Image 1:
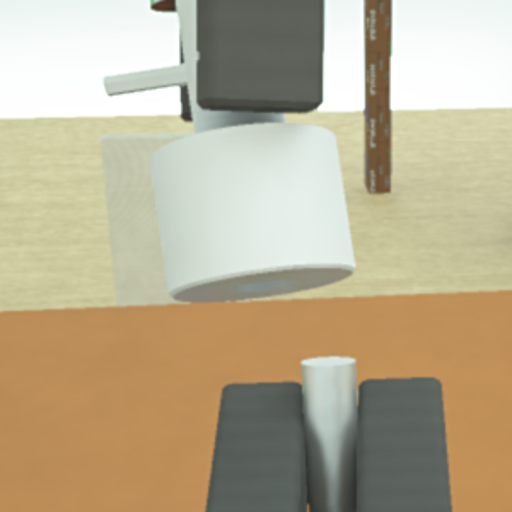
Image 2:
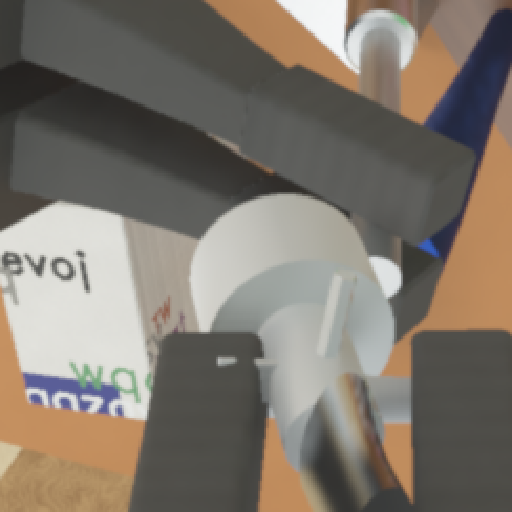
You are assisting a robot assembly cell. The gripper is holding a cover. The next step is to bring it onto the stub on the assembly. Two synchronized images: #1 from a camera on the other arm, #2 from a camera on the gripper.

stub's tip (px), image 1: (328, 361)
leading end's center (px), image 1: (263, 285)
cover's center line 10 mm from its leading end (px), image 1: (247, 177)
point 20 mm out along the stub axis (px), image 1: (320, 159)
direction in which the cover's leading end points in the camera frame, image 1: [0.15, 0.99, -0.06]
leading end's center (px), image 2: (278, 271)
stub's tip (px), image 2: (374, 279)
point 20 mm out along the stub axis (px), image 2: (371, 404)
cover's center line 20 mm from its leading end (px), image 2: (318, 391)
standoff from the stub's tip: 9 mm
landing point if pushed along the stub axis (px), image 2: (284, 220)
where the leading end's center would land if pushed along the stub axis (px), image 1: (268, 381)
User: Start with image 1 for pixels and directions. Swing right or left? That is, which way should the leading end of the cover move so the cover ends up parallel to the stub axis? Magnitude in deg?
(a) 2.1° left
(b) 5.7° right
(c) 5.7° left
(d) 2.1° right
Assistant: c
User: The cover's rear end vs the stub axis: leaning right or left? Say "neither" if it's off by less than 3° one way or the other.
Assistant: left
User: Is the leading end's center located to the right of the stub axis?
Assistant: no
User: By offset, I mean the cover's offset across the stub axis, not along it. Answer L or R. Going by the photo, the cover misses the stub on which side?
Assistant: L
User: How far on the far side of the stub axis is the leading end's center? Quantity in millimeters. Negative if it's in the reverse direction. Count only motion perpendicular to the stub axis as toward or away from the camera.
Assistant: -10
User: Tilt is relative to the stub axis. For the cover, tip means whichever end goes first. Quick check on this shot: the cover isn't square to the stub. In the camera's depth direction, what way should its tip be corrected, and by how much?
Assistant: Away from the camera, 13.2°
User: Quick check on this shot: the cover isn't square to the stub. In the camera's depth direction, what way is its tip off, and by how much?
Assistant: Toward the camera, 13.2°
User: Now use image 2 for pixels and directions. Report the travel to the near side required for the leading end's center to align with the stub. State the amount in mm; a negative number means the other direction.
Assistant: -6
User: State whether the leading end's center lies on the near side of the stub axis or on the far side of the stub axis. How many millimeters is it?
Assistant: 6 mm to the near side
